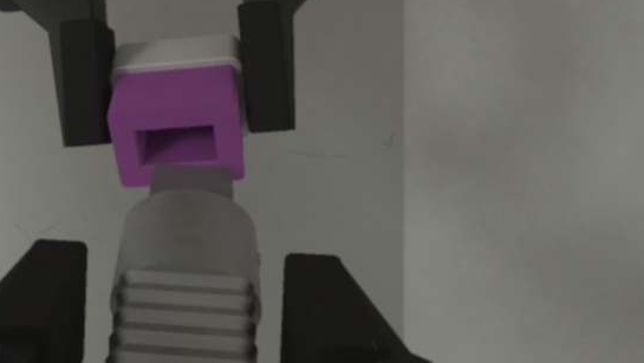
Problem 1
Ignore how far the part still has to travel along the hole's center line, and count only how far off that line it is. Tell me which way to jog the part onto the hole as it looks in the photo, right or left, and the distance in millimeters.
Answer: Left, 3 millimeters

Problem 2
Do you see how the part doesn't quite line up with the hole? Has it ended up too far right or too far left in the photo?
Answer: It's ended up too far right.

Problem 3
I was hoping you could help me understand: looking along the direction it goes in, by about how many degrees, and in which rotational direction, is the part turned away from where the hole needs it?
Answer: 8.7° clockwise

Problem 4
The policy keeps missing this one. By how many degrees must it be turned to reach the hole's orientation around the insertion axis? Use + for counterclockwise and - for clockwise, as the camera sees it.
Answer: 8.7°

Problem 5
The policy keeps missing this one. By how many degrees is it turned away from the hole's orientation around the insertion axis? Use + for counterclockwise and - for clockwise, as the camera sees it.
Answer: -8.7°
